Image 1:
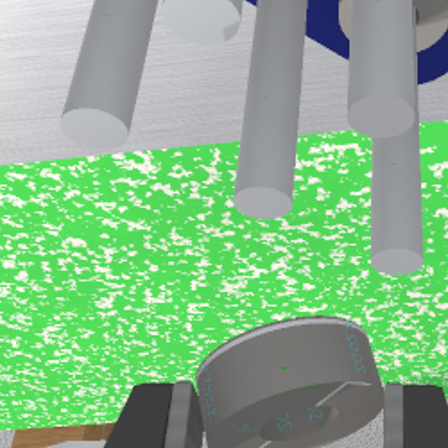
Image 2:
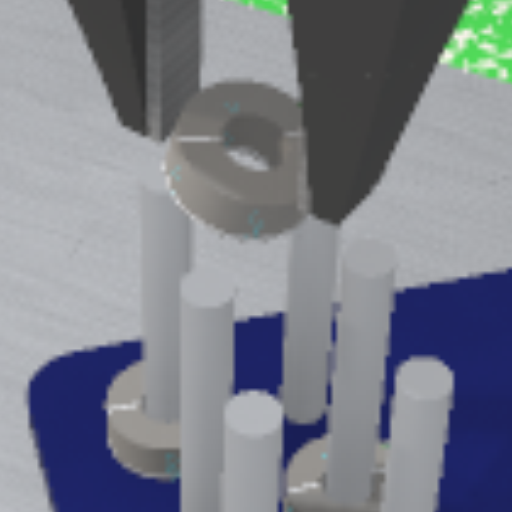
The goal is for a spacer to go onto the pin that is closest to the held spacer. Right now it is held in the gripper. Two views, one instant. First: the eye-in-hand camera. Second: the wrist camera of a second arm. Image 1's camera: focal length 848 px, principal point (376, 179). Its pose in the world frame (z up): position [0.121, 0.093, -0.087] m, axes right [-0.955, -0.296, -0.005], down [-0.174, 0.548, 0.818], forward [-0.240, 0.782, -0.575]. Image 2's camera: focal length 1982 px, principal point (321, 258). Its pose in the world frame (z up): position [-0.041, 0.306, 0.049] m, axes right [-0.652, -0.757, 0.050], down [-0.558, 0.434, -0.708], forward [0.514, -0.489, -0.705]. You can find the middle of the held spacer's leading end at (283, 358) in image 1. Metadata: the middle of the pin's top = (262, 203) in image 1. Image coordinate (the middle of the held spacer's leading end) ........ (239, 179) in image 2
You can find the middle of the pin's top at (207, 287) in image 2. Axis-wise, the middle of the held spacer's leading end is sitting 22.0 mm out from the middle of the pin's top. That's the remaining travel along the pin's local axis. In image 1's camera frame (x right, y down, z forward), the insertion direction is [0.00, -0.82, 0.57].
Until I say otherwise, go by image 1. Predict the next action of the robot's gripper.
Swing the spacer's back end 16° left and 2° away from the camera, pivoting on its leading end. Move the spacer 4.1 mm left and 1.3 mm away from the camera. Then push it straight on.
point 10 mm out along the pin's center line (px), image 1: (256, 270)
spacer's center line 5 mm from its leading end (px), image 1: (292, 399)
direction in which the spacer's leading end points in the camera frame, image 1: [-0.28, -0.79, 0.55]
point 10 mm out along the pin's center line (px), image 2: (208, 235)
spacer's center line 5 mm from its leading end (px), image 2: (249, 156)
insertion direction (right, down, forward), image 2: [-0.05, 0.71, 0.70]
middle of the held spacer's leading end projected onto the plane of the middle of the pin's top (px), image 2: (235, 296)
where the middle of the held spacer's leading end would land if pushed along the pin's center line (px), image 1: (294, 200)
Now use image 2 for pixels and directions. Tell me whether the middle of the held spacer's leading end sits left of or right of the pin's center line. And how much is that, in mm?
right, 4.0 mm
